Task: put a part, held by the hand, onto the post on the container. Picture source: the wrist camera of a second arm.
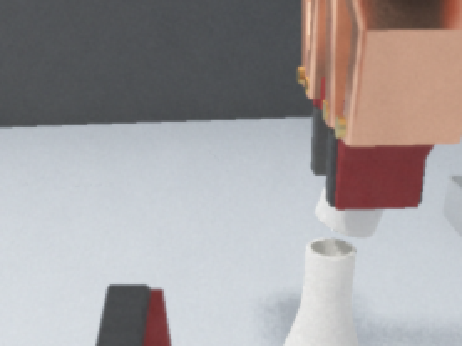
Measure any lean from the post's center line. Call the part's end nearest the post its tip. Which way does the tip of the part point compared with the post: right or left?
Left

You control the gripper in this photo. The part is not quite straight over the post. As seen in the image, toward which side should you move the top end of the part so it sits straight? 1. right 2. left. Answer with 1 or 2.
2

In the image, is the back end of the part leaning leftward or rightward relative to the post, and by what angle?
Rightward, 15°

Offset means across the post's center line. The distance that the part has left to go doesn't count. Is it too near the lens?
No

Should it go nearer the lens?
Yes

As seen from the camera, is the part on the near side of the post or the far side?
far

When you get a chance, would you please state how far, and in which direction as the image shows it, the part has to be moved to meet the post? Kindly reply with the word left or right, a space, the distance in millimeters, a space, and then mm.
left 3.0 mm

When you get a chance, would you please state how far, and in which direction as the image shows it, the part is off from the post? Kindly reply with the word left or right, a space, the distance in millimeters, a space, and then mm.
right 3.0 mm
